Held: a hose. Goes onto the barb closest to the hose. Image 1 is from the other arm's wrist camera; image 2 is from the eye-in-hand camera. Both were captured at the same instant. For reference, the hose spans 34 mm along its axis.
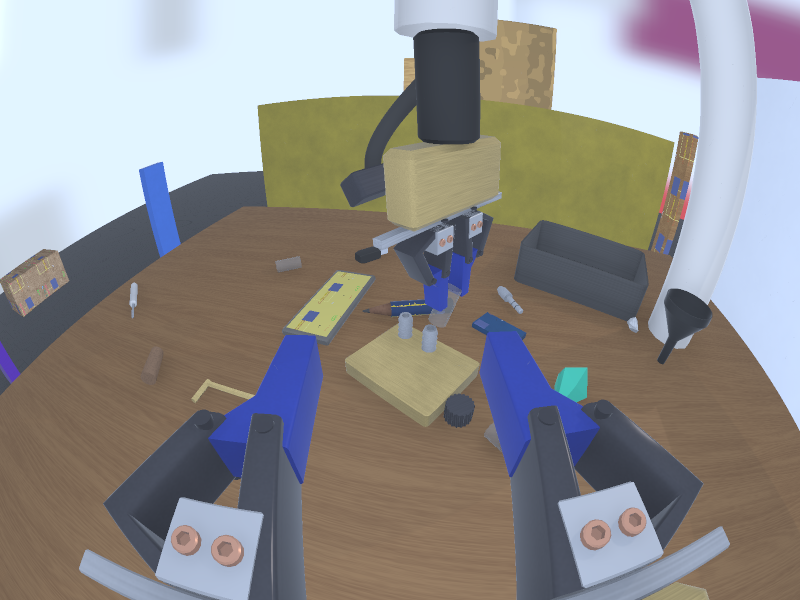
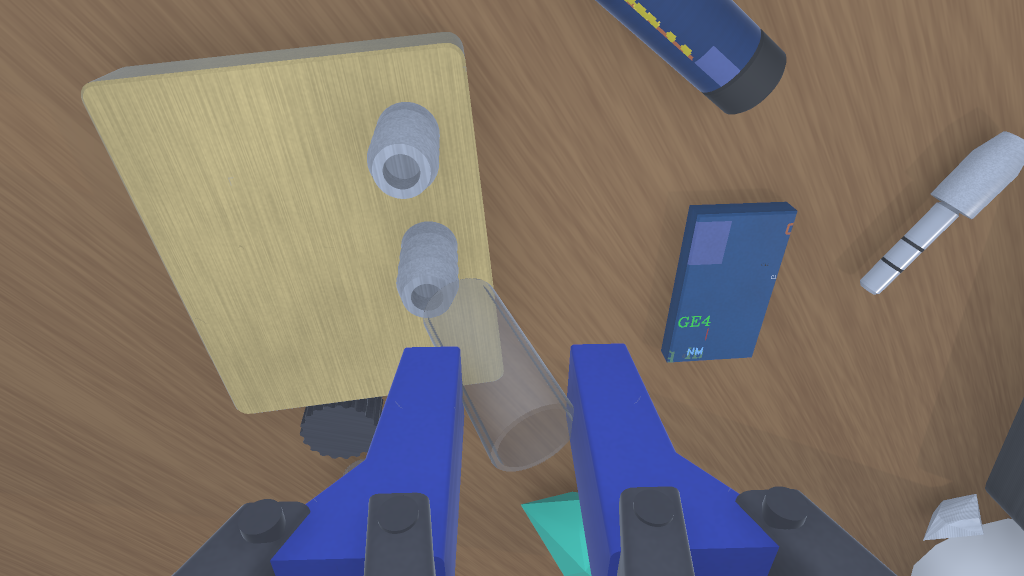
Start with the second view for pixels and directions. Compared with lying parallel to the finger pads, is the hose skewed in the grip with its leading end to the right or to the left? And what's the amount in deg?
23 degrees left
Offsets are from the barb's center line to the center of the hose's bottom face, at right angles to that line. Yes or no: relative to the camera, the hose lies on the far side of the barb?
Yes
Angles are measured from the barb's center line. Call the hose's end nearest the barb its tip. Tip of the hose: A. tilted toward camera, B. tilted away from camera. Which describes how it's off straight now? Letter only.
A
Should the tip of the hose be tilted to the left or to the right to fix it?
The tip should be tilted to the right.
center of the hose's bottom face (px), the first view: [436, 322]
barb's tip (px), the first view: [430, 328]
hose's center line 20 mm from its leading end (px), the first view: [446, 302]
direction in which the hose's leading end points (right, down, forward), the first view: [-0.33, 0.86, 0.39]
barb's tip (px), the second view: [427, 297]
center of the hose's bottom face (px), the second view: [460, 309]
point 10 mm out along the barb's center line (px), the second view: [425, 326]
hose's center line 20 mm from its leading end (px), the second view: [500, 378]
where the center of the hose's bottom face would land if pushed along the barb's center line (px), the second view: [459, 300]
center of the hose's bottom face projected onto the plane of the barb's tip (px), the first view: [436, 325]
